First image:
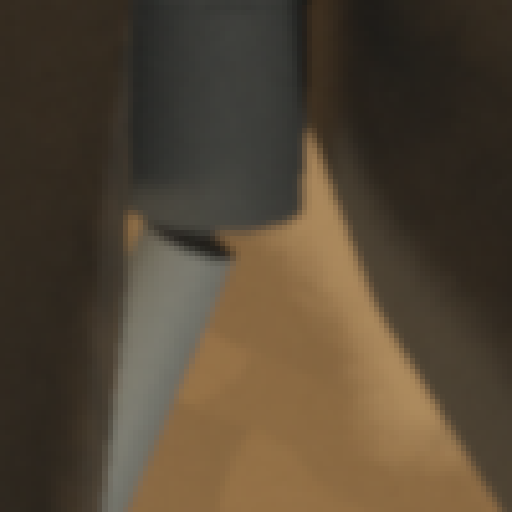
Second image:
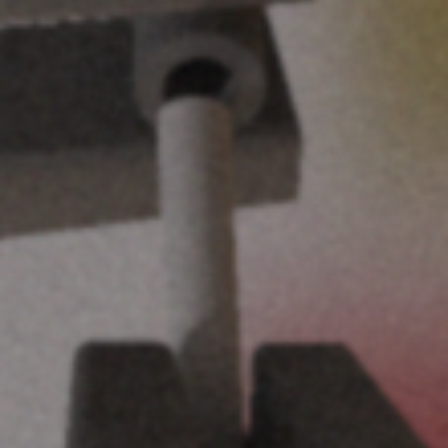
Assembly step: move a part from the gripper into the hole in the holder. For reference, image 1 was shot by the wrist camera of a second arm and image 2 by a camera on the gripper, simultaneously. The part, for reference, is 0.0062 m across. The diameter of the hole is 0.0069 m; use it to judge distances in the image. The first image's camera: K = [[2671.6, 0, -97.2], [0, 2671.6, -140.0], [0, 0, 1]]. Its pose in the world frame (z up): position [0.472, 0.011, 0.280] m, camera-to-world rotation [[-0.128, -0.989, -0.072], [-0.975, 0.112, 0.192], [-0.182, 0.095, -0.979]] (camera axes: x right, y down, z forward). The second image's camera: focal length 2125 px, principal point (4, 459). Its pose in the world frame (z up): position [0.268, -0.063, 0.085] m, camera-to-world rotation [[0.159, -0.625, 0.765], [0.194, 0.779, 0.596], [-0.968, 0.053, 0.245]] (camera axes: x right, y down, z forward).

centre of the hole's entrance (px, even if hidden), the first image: (213, 203)
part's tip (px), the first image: (189, 237)
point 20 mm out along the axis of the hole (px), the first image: (206, 497)
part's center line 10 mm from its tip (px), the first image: (131, 375)
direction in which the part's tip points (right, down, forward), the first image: [0.35, -0.91, -0.21]
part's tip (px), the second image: (193, 116)
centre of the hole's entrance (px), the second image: (200, 88)
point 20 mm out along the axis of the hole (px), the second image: (207, 236)
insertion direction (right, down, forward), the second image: [0.03, -0.72, 0.69]
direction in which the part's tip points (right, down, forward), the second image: [-0.01, -0.92, 0.39]
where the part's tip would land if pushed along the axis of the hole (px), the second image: (192, 102)
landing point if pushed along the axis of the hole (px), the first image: (190, 206)

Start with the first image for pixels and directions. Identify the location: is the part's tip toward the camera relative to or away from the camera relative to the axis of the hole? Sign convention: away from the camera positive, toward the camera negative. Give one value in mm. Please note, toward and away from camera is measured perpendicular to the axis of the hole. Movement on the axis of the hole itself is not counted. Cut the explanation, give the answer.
-0.8

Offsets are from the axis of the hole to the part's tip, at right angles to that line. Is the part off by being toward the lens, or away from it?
Toward the lens, 0.8 mm.

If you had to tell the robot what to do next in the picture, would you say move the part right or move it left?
I'd say move it right.

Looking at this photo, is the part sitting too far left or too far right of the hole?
It's sitting too far left.

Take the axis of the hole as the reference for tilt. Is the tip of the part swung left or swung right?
It's swung right.

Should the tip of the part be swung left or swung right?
It should be swung left.

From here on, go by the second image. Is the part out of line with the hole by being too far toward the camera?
No

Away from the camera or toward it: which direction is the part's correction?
Toward the camera.
